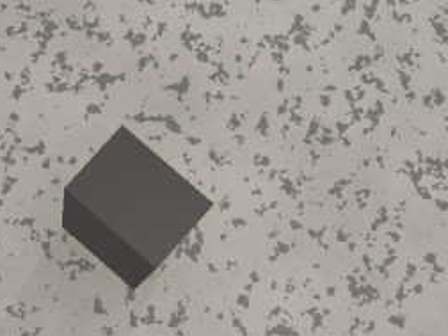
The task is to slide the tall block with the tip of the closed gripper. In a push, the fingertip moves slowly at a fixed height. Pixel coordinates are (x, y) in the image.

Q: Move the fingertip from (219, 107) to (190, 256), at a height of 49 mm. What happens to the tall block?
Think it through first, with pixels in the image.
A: In the image, it goes mostly down.
The center of mass is at (128, 216). Projected to the push's height, it's at (132, 208).
The push's line passes right of the center of mass.
Pushing down, right of the center of mass, turns it clockwise.
Answer: It slides, and turns clockwise by about 55° (seen from above).
